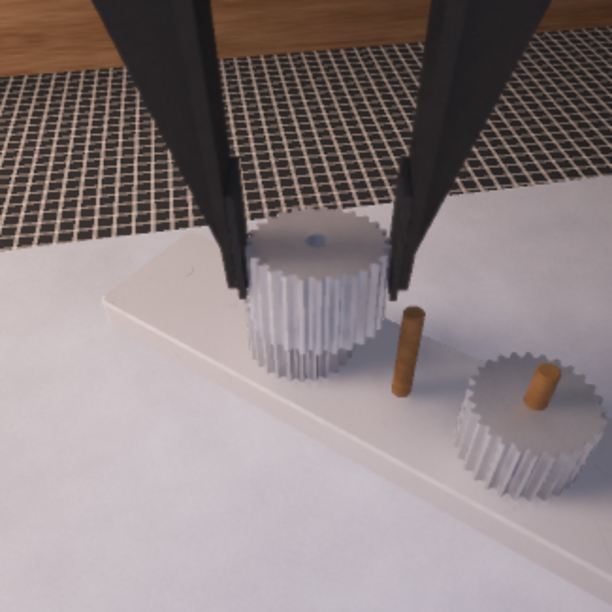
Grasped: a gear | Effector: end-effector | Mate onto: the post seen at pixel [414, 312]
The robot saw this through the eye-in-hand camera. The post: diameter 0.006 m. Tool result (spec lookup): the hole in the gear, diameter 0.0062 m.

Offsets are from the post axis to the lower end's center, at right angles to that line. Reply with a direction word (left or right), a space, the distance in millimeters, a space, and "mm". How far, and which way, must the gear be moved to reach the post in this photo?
right 25.7 mm
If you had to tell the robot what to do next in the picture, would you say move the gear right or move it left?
I'd say move it right.
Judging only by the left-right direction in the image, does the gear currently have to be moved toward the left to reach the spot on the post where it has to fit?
No
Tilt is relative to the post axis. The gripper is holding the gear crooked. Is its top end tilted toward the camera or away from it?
away
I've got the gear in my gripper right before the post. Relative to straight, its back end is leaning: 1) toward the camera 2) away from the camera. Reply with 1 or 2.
2
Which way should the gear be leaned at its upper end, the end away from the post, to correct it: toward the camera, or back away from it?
Toward the camera
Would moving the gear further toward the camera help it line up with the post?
No
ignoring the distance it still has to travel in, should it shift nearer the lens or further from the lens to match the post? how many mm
further from the lens, 5.5 mm
